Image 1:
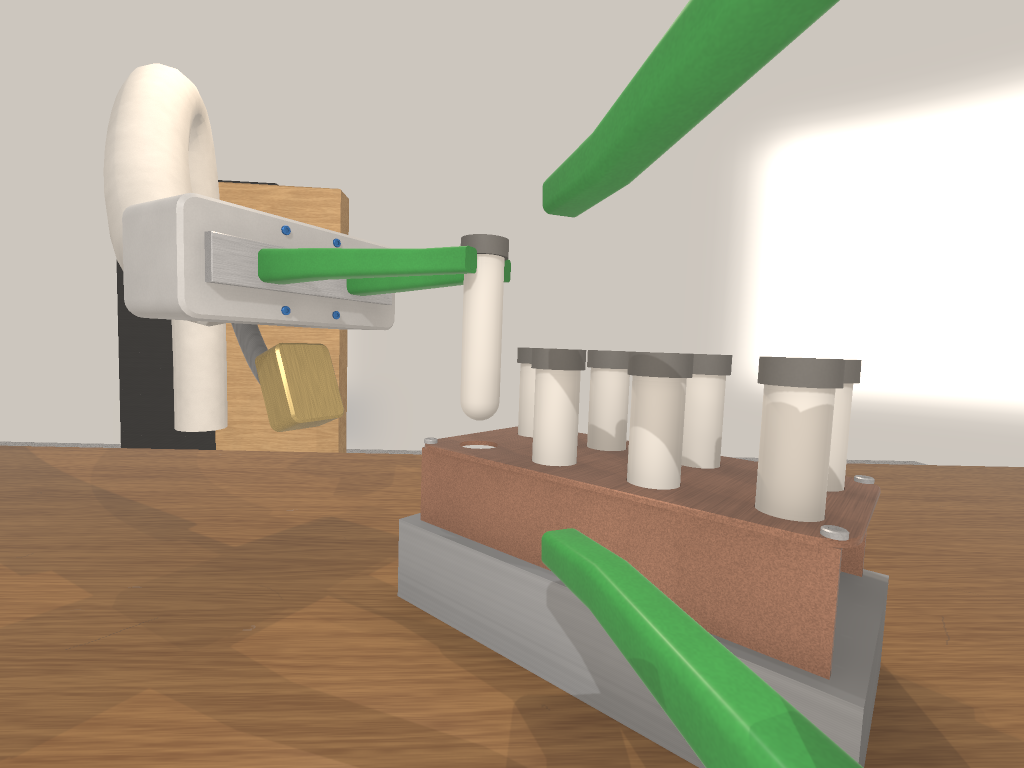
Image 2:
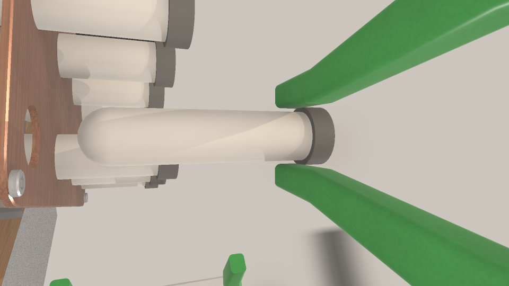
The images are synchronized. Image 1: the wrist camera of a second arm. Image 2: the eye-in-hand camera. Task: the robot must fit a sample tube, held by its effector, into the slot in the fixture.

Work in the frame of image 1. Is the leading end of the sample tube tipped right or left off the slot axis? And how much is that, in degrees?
0 deg
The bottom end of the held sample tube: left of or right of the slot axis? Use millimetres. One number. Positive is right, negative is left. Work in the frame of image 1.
-0.1
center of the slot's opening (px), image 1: (478, 444)
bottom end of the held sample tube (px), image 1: (479, 420)
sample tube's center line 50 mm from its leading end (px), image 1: (482, 311)
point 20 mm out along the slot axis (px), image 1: (480, 401)
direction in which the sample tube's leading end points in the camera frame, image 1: [-0.04, 1.00, 0.07]
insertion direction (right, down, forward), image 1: [-0.04, 1.00, 0.07]
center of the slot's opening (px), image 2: (32, 136)
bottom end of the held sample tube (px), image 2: (78, 136)
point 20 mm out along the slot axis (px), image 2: (109, 136)
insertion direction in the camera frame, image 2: [-0.93, 0.01, -0.37]
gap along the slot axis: 11.5 mm
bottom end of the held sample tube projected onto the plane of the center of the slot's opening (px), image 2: (32, 136)
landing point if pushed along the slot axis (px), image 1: (478, 444)
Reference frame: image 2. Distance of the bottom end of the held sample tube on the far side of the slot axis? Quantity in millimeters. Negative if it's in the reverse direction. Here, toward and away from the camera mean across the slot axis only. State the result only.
-0.2
